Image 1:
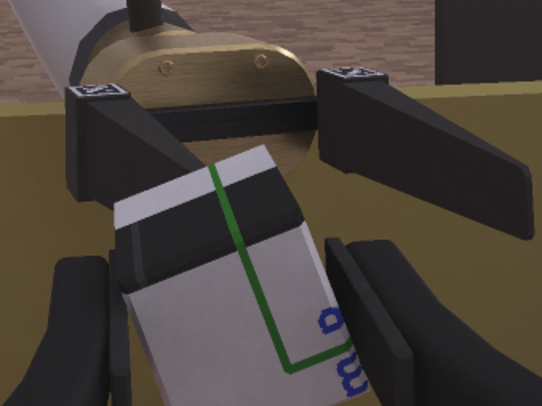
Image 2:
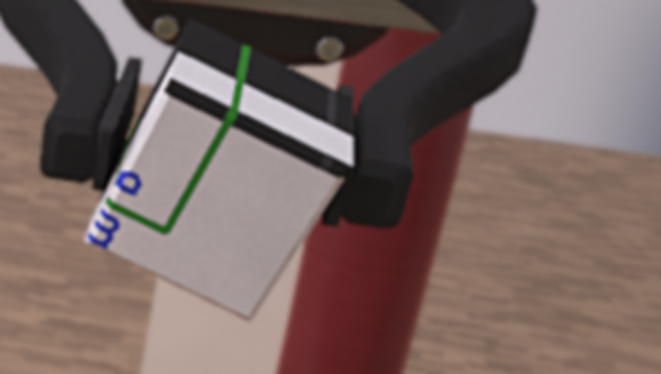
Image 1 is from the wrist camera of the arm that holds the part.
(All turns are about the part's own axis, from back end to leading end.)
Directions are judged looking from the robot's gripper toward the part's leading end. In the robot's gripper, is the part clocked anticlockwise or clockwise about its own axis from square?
anticlockwise

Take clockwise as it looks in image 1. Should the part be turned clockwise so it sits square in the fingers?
yes
